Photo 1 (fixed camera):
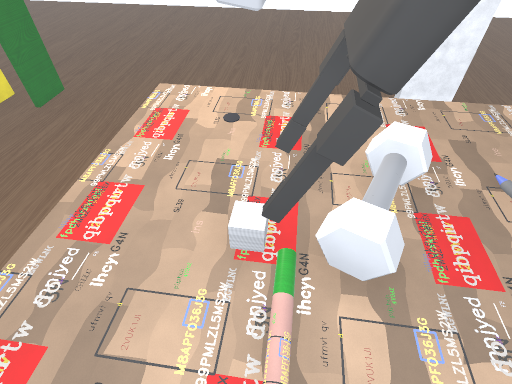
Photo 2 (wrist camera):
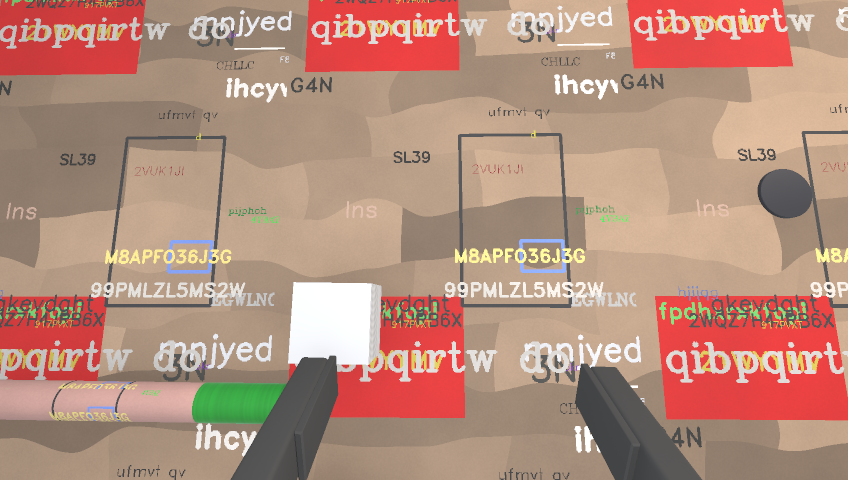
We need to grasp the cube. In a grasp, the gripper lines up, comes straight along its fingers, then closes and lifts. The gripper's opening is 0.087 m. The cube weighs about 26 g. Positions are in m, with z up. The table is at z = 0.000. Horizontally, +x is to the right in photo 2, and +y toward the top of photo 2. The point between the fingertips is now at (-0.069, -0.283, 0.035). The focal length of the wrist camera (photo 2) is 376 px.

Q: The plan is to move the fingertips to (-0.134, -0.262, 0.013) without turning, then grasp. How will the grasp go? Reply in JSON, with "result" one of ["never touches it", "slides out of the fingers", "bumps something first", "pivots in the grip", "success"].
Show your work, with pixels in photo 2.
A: Open fingertips: (202, 313) and (402, 319)
Their height above the table: 0.013 m
Way in: clear.
The fingers overlap it by 0.023 m from their tips.
Width at the pads: 0.030 m
Once gripped, the pads press on it head-on.
Weight: about 26 g
Center of mass: (339, 320)
The pads can hold that.
Answer: {"result": "success"}

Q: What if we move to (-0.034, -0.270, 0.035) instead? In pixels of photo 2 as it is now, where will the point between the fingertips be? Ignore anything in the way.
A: (550, 340)

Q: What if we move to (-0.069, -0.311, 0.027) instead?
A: (456, 452)

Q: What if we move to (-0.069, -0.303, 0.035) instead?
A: (457, 435)

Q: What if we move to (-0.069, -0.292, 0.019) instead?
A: (454, 393)

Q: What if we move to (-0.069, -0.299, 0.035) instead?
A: (457, 425)

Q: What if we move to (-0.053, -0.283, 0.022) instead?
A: (493, 372)
